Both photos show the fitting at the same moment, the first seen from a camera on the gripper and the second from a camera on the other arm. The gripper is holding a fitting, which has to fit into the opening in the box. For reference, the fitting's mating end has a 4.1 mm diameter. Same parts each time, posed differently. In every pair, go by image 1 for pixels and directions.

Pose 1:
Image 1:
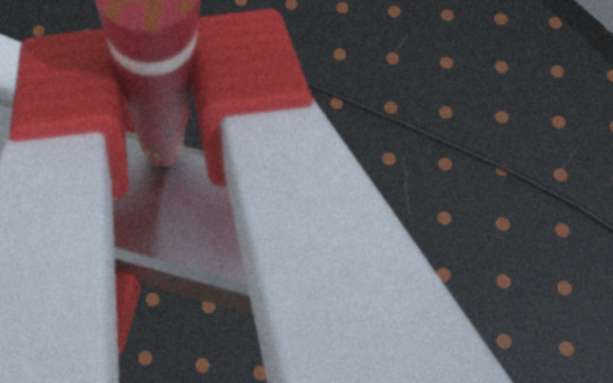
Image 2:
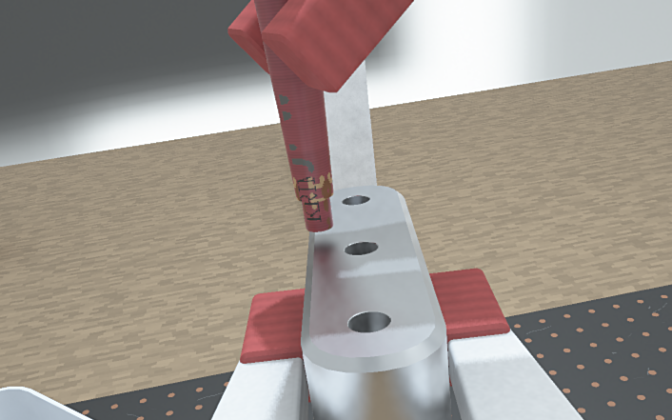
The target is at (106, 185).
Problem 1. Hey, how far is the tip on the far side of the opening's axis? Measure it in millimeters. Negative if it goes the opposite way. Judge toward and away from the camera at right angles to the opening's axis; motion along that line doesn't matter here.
2.1
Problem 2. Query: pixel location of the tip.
(162, 151)
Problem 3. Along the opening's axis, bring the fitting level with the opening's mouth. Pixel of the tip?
(163, 154)
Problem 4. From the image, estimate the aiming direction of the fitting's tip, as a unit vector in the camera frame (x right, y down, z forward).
[0.04, 0.40, 0.92]

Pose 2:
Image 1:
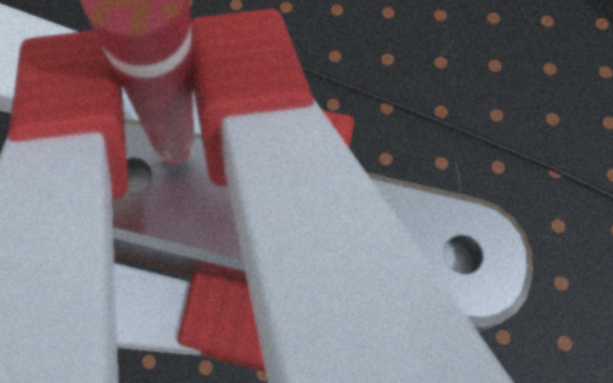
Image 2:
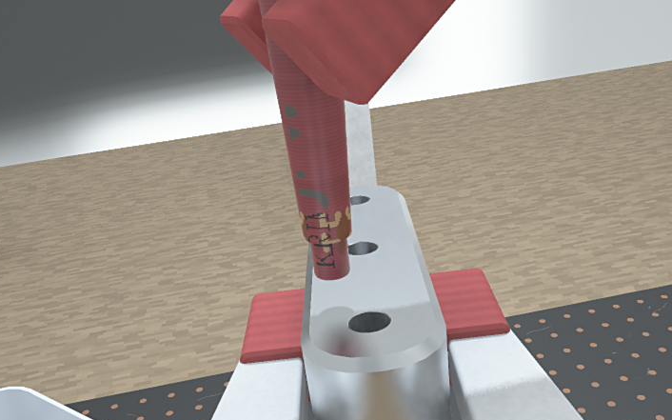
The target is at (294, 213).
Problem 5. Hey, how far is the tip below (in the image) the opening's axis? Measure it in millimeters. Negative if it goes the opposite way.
-7.4
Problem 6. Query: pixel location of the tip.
(174, 148)
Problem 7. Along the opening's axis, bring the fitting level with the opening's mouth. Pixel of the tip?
(175, 157)
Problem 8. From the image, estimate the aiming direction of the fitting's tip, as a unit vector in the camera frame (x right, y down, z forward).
[0.09, 0.38, 0.92]

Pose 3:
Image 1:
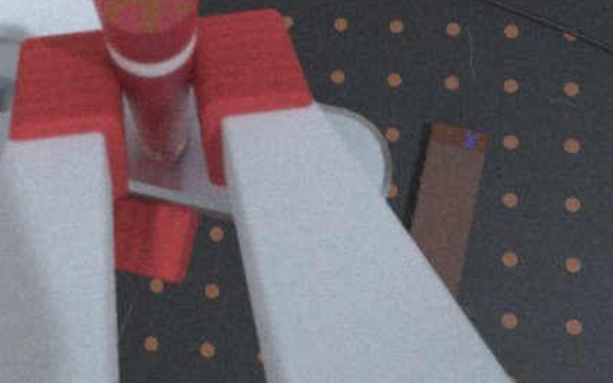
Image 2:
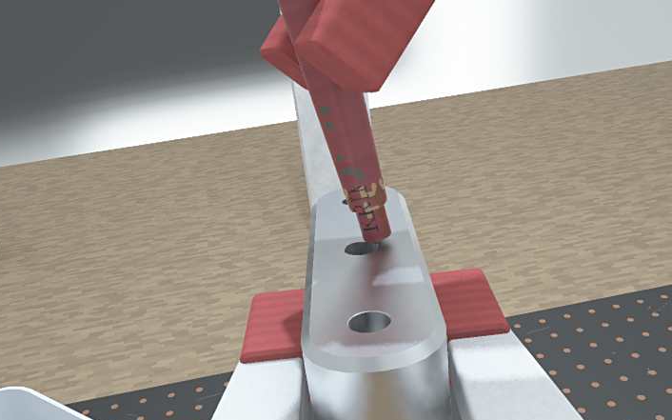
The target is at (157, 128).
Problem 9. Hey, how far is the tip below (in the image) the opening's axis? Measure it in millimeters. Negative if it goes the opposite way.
2.8
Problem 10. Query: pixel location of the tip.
(164, 149)
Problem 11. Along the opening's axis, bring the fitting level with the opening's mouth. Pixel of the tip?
(165, 150)
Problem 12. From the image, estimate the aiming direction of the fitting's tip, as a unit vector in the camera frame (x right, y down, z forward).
[0.05, 0.39, 0.92]

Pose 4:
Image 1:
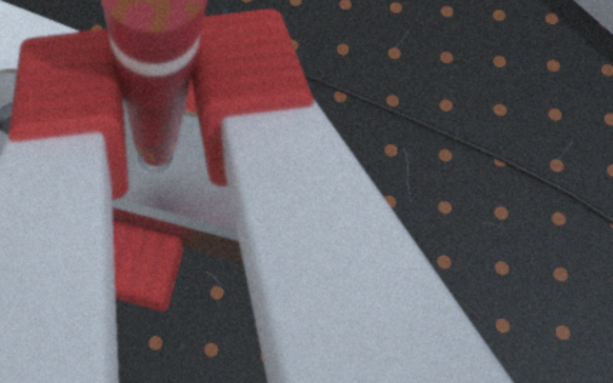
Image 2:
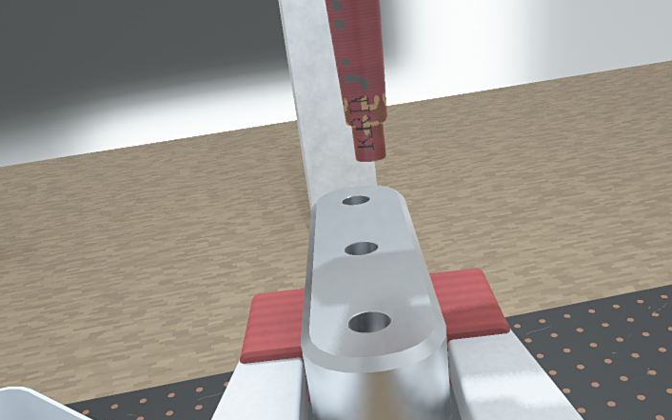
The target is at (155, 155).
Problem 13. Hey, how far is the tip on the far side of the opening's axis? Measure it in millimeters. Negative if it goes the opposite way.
-3.0
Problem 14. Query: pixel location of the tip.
(156, 150)
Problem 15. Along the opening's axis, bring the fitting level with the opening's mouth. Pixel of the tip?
(159, 176)
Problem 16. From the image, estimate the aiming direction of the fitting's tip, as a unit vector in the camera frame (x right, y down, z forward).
[0.01, 0.39, 0.92]

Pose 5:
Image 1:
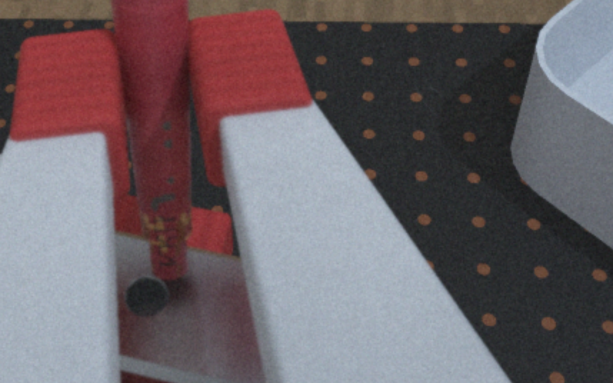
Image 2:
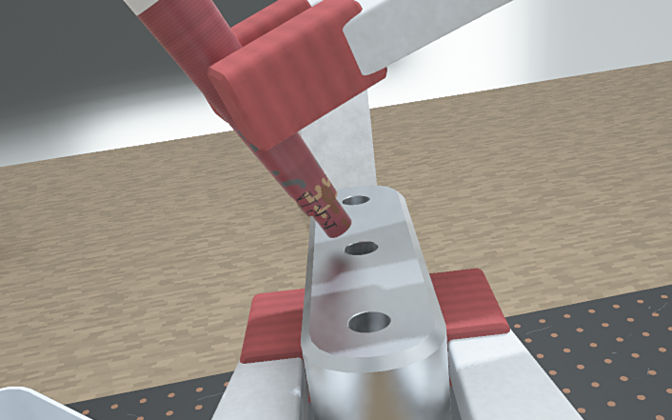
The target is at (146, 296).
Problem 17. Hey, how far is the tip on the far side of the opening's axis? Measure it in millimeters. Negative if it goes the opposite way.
1.6
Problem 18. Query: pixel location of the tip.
(169, 269)
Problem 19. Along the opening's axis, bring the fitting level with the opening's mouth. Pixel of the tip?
(170, 279)
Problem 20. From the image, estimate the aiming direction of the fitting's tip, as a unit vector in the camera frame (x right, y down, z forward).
[0.07, 0.93, 0.36]

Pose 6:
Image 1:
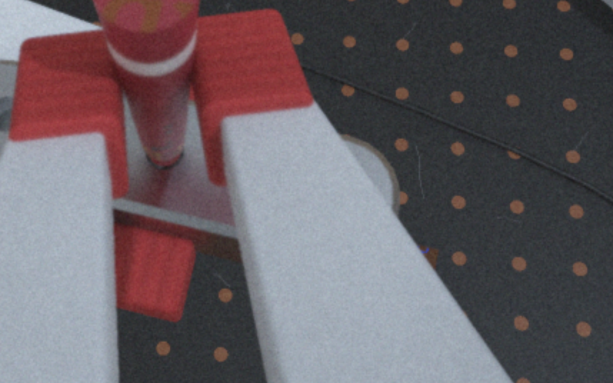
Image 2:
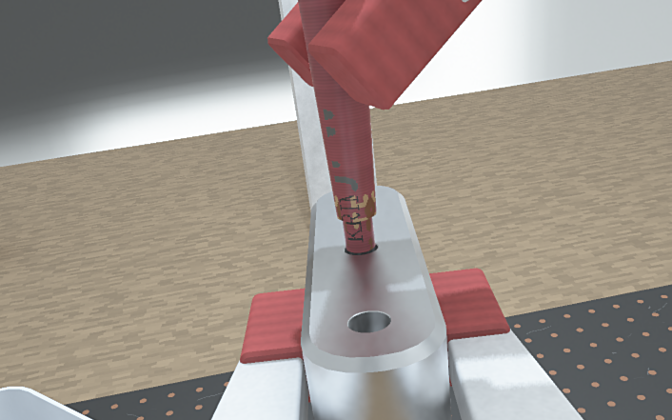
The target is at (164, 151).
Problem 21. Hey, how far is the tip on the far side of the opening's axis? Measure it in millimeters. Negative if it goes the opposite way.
0.0
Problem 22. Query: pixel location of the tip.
(164, 150)
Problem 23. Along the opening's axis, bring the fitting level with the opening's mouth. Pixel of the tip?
(164, 150)
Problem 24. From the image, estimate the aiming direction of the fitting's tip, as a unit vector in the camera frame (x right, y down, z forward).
[0.04, 0.39, 0.92]
